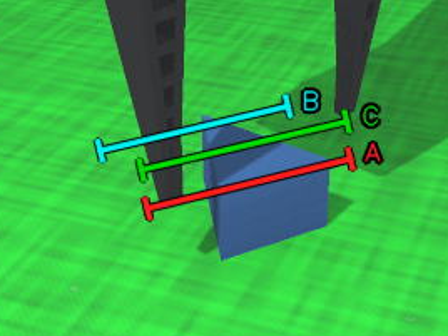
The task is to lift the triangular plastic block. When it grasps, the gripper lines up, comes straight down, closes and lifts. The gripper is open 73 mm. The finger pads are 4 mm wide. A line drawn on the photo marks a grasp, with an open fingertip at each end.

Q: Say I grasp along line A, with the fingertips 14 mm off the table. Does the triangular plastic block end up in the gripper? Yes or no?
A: Yes
